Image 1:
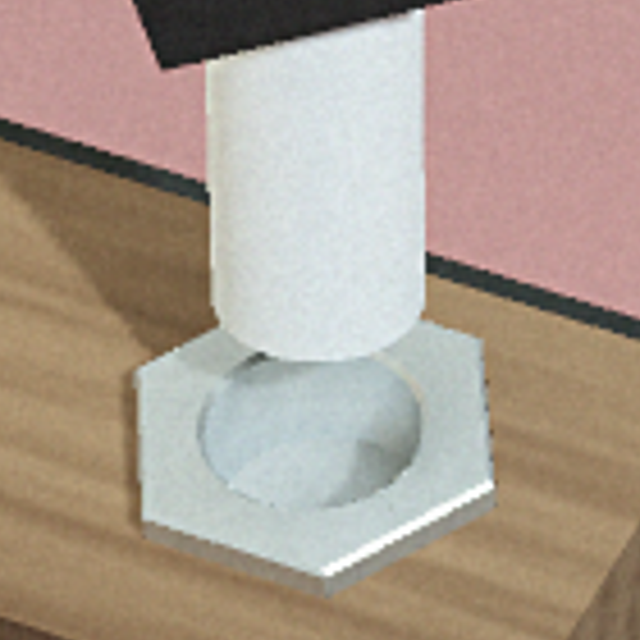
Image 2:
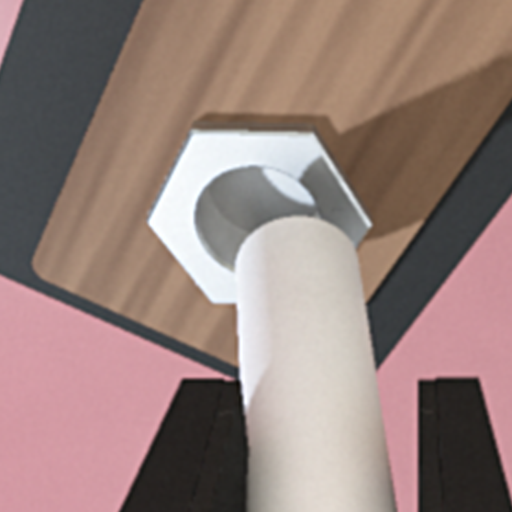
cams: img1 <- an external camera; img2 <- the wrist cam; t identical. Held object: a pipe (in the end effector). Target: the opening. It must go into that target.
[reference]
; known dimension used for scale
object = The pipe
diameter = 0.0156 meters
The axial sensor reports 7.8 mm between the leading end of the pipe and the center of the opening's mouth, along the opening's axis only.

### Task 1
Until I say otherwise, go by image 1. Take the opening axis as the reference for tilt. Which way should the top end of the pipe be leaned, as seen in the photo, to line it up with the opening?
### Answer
Left
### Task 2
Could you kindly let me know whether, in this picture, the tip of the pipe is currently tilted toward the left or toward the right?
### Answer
The tip is tilted toward the left.
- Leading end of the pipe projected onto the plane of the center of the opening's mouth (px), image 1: [326, 367]
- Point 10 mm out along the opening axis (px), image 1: [302, 330]
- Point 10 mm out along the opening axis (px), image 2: [251, 268]
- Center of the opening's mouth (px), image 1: [313, 423]
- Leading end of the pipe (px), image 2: [297, 267]
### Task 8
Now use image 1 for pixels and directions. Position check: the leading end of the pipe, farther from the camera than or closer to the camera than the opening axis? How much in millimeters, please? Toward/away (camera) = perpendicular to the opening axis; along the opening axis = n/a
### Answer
6 mm farther
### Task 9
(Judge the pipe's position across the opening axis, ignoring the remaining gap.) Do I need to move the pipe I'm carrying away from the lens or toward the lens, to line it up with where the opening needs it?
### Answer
I need to move it toward the lens.
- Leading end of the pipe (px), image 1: [318, 294]
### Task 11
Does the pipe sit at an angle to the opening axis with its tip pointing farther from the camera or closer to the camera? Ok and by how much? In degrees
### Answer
7° closer
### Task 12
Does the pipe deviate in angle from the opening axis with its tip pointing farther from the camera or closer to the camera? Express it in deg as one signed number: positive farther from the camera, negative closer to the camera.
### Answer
-7
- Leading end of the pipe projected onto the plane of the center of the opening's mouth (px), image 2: [301, 234]
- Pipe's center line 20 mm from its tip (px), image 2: [308, 375]
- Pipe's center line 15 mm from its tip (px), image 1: [315, 133]
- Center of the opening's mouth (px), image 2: [258, 224]
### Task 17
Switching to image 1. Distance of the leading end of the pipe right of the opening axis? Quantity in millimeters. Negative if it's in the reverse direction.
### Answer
+1
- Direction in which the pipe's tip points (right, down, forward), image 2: [-0.12, -0.76, 0.64]
